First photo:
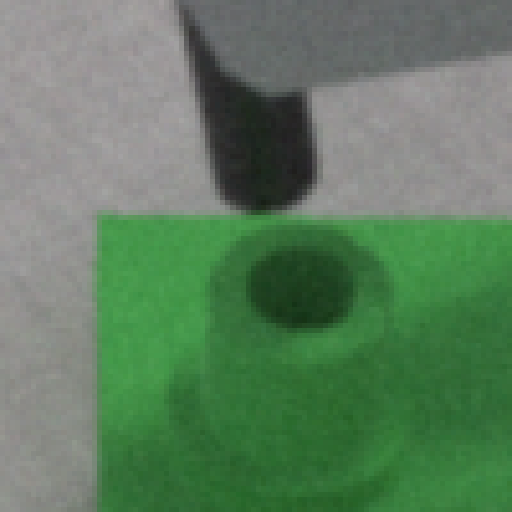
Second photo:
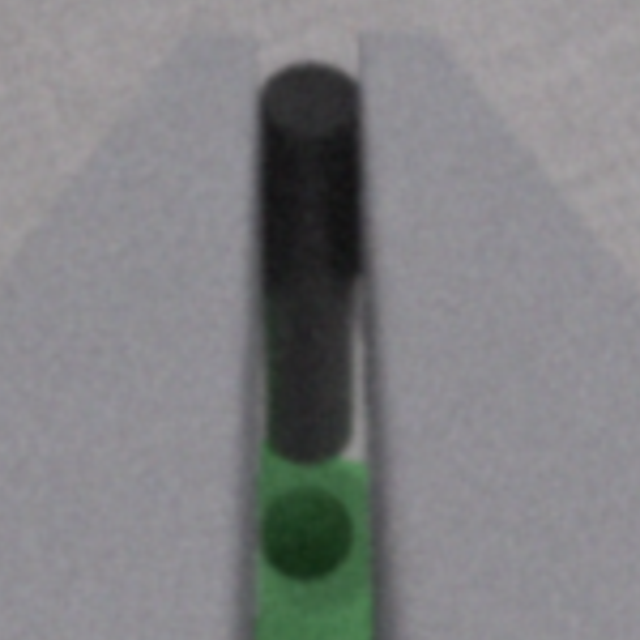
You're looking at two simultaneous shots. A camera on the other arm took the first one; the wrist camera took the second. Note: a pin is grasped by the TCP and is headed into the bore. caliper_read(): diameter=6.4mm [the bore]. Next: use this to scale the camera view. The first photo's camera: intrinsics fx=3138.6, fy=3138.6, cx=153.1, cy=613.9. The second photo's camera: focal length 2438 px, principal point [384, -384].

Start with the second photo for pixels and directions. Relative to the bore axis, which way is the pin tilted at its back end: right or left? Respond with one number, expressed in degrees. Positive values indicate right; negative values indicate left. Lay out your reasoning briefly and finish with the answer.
Bottom at [308, 429]
30 mm back along its center line: [310, 101]
If it were straight, that would be at [305, 187]
The difference has a component of 6.4 px right
At about 17.94 px/mm, that's 6.4 / 17.94 = 0.4 mm
Its back end leans asin(0.4 / 30) = 1° that way, so its bottom points left
=> 1
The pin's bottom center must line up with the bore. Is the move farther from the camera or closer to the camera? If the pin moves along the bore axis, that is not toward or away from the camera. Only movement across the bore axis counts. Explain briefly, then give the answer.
The second photo: bottom at [308, 429], bore at [305, 533]
The first photo: bottom at [267, 176], bore at [302, 288]
Let g be the gap along the axis, d the offset away from the second photo's camera, and s the offset to the right in the second photo
s ≈ 0.3 mm
In the second photo it looks 6.2 mm out along the axis: 0.38 g + 0.92 d = 6.2
In the first photo it looks 5.8 mm out along the axis: 0.66 g - 0.28 d + 0.69 s = 5.8
Solving: g = 9.6 mm, d = 2.8 mm
=> closer
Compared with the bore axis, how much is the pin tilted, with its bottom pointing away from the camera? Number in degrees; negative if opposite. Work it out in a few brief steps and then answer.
If it were straight, the pin would be seen about 25° from end-on
It's seen about 36° from end-on
Its back end leans 36 - 25 = 11° farther from the camera, so its bottom points closer to the camera
=> -11
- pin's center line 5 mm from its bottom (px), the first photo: [255, 114]
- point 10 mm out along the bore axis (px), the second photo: [304, 468]
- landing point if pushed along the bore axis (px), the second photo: [309, 493]
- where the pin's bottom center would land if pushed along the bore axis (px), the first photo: [256, 293]
